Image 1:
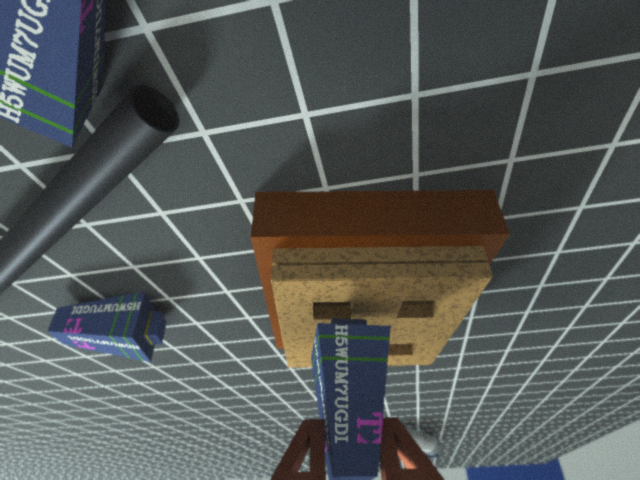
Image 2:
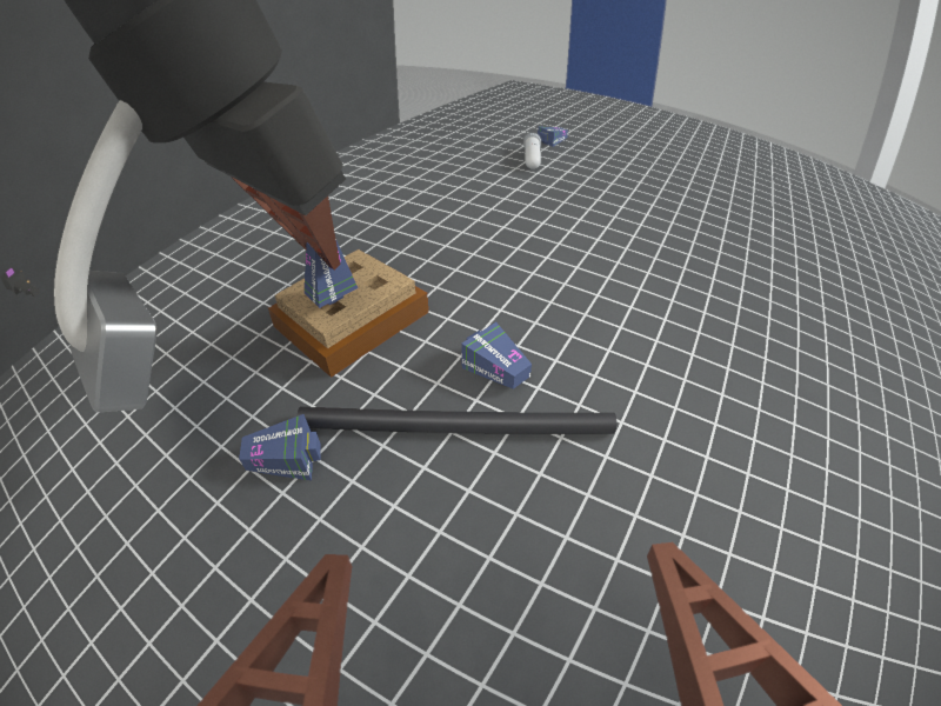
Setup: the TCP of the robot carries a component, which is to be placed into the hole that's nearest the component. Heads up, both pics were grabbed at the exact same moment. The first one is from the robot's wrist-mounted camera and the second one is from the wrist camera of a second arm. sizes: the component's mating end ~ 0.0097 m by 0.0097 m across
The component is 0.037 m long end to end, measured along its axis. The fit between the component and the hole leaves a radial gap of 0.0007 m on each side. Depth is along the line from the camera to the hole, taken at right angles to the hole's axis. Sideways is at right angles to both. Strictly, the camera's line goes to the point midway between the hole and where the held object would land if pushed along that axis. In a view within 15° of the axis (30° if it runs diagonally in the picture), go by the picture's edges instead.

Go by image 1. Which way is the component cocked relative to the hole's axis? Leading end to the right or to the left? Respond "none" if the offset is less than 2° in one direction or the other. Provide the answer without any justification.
none

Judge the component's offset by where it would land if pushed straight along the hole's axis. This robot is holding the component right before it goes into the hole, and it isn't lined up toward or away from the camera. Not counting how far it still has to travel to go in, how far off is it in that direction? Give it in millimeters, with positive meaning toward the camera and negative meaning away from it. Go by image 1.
-3 mm

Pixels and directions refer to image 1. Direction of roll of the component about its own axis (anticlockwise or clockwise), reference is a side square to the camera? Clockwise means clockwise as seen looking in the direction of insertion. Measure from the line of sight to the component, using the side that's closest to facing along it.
clockwise

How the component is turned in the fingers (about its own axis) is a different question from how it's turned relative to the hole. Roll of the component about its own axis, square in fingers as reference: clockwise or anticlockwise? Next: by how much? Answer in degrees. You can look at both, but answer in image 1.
5° clockwise
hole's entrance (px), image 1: [332, 311]
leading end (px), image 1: [346, 325]
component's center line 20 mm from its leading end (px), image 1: [349, 399]
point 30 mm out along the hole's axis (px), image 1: [337, 427]
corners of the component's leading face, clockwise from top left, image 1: [332, 318], [365, 319], [360, 332], [328, 331]
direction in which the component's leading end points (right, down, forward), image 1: [0.00, -0.82, 0.57]
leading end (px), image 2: [332, 297]
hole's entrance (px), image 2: [333, 307]
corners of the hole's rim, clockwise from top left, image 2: [319, 308], [335, 299], [346, 306], [330, 316]
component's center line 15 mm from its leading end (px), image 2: [328, 276]
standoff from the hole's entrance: 3 mm
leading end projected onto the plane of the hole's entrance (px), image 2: [333, 302]
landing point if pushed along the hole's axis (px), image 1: [346, 315]
